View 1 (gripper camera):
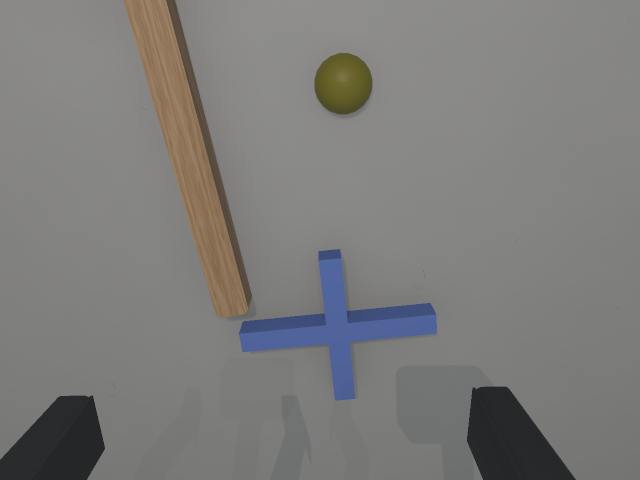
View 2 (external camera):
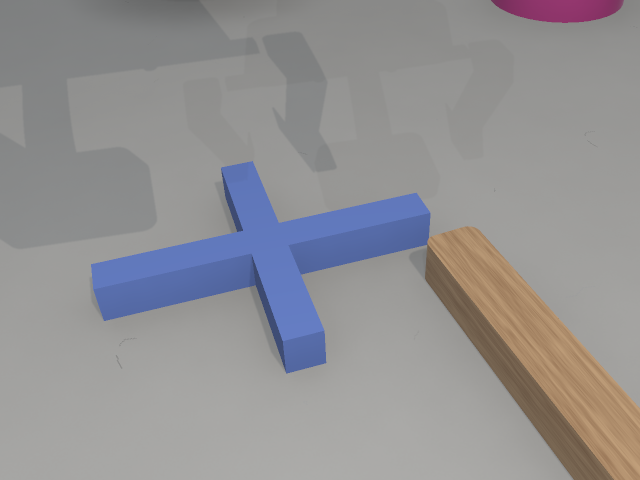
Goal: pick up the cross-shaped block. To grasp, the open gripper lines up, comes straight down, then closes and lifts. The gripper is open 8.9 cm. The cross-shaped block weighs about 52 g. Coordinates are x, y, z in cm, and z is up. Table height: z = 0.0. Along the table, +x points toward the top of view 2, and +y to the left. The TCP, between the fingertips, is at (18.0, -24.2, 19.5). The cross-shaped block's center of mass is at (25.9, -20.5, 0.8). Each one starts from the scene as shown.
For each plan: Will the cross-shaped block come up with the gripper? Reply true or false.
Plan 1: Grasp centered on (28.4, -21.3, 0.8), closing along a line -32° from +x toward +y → false
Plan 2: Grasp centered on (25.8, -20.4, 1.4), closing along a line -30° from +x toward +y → true
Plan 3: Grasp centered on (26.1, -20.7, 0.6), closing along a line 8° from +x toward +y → false
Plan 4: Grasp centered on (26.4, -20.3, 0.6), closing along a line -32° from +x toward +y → true
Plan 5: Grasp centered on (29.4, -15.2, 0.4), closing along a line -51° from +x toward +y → false
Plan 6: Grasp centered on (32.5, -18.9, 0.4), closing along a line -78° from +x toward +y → false
